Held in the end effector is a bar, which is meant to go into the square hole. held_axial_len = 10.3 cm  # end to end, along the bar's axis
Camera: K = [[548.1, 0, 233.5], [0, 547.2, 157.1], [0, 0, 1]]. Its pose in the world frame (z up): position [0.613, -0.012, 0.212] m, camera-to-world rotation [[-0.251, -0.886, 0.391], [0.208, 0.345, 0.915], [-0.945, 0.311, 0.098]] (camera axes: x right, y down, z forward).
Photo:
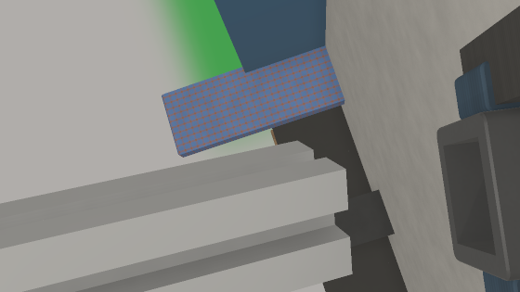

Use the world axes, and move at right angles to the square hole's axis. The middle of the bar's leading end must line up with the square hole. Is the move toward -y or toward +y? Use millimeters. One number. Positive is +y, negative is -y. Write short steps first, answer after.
Move toward the bottom of the picture ≈ 1.6 mm, along [-0.95, 0.26, 0.19]
Move away from the viewer ≈ 2.2 mm, along [0.28, 0.96, 0.04]
y: 1.6 × 0.26 + 2.2 × 0.96 = 2.5 mm
Answer: +2.5
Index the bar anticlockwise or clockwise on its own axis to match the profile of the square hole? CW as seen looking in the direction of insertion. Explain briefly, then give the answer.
Across its tip, its midline runs from [319, 153] to [326, 250]
Matched to the square hole, that would run from [311, 151] to [335, 255]
So it's rolled about 22° clockwise
Answer: anticlockwise
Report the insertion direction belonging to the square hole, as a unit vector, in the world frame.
[-0.17, 0.09, -0.98]
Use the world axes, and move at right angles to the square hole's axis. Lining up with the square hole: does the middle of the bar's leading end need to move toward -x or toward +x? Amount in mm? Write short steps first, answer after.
Move toward the bottom of the picture ≈ 1.6 mm, along [-0.95, 0.26, 0.19]
Move away from the viewer ≈ 2.2 mm, along [0.28, 0.96, 0.04]
x: 1.6 × -0.95 + 2.2 × 0.28 = -0.9 mm
Answer: -x, 0.9 mm
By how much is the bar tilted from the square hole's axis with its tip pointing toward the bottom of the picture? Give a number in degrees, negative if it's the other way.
-7
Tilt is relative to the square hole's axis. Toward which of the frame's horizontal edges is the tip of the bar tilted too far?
Toward the top edge
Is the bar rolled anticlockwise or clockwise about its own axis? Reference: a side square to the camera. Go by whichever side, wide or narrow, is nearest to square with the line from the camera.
clockwise
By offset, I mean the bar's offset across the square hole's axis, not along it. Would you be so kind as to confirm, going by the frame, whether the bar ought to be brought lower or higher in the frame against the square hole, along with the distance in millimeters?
Lower, 1.6 mm
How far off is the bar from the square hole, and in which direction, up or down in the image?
1.6 mm up
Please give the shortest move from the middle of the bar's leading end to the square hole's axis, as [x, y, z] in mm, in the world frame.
[-0.9, 2.6, 0.4]
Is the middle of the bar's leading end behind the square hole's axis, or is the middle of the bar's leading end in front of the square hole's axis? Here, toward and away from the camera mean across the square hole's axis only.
in front
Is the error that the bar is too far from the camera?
No
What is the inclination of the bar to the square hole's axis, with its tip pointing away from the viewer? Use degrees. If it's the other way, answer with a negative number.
+18
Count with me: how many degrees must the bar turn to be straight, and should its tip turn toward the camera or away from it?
18 degrees, toward the camera.
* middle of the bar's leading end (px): [323, 203]
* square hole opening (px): [466, 195]
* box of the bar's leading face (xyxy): [297, 140, 352, 274]
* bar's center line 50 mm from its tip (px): [50, 270]
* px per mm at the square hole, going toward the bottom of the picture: 5.3
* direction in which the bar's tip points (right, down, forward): [0.95, -0.20, 0.25]
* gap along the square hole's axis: 27.0 mm
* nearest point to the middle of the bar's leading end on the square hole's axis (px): [323, 211]
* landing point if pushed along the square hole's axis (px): [469, 186]
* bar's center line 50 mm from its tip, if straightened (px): [67, 233]
